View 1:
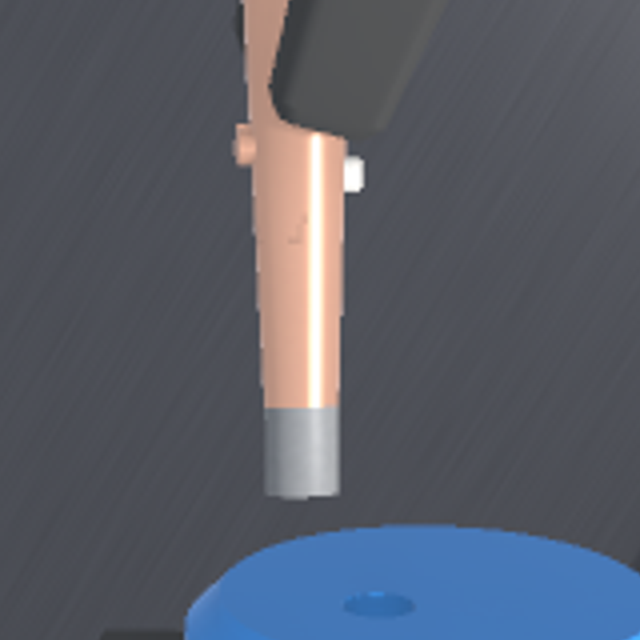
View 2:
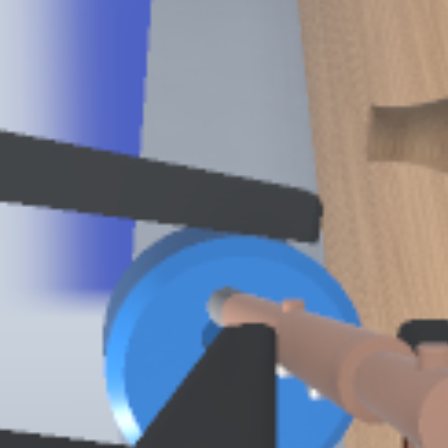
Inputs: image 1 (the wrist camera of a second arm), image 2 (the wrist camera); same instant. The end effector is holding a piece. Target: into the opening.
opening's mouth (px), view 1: (378, 605)
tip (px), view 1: (302, 494)
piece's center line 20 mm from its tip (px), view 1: (298, 215)
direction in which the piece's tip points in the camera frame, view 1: [0.01, 1.00, -0.03]
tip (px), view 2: (226, 306)
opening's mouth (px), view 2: (221, 337)
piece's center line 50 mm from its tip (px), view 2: (391, 385)
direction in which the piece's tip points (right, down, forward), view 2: [-0.38, -0.18, 0.91]
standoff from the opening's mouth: 8.6 mm
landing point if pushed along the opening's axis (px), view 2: (218, 296)
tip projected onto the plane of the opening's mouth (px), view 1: (300, 609)

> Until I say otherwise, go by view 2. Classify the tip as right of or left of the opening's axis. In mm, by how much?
left, 0.2 mm

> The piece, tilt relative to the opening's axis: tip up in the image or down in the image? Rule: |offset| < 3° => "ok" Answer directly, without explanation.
ok

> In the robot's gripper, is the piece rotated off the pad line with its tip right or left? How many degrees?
left, 20.9°

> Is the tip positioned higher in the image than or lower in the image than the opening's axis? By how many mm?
higher, 5.8 mm

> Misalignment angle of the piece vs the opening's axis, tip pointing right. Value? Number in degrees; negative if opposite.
-11.3

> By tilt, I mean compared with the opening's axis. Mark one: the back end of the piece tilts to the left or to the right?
right

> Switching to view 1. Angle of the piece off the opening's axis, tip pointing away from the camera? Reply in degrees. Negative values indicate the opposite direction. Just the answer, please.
-11.1

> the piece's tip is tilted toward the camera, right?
yes

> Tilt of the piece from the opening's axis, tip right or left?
right

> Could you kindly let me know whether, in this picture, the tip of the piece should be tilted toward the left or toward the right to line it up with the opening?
The tip should be tilted toward the left.
